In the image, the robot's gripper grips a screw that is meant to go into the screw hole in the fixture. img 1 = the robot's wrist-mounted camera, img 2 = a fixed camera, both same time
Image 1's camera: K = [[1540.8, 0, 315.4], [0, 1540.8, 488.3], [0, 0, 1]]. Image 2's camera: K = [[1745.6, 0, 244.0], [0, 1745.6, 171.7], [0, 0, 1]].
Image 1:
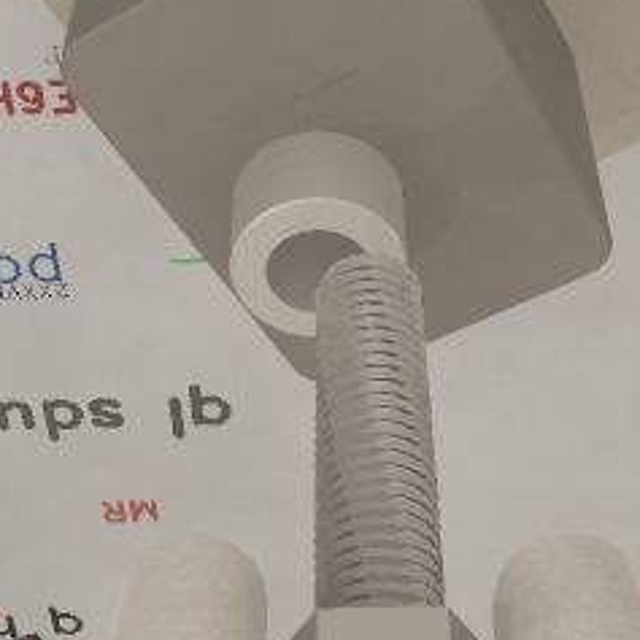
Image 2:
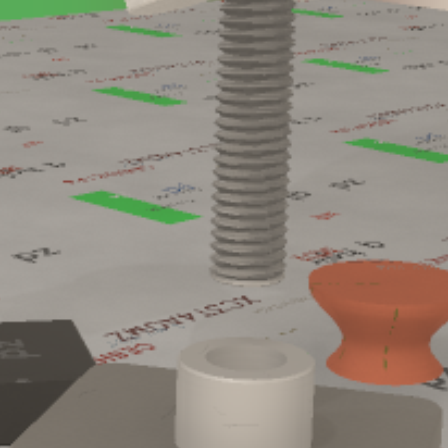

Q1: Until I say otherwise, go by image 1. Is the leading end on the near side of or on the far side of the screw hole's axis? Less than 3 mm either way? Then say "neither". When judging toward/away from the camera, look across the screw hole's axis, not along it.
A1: Near side

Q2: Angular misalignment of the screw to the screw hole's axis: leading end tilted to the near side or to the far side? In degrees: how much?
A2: 0.0 degrees
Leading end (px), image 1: [368, 292]
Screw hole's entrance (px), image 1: [318, 272]
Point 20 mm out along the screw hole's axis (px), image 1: [318, 390]
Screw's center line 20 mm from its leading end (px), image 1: [373, 421]
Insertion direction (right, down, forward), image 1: [0.00, -0.73, 0.68]
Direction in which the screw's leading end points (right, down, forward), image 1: [0.00, -0.73, 0.68]
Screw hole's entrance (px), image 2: [246, 357]
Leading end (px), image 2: [247, 277]
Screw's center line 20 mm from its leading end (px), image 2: [252, 149]
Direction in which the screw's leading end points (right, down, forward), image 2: [-0.04, 0.98, 0.22]
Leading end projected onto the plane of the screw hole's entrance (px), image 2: [244, 341]
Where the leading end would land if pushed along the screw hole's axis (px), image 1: [366, 234]
